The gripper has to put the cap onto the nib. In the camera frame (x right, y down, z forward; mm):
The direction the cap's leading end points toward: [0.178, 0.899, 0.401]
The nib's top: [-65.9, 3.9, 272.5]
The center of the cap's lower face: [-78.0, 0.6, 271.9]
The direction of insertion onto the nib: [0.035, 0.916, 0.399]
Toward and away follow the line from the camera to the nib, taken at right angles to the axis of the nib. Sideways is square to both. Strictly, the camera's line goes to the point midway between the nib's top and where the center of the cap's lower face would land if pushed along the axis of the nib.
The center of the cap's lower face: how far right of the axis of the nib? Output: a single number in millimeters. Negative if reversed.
-11.2

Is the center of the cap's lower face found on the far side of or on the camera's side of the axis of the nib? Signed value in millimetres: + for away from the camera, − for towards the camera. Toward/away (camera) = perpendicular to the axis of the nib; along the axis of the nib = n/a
4.2

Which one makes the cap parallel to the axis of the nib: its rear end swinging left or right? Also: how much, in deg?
right, 8°
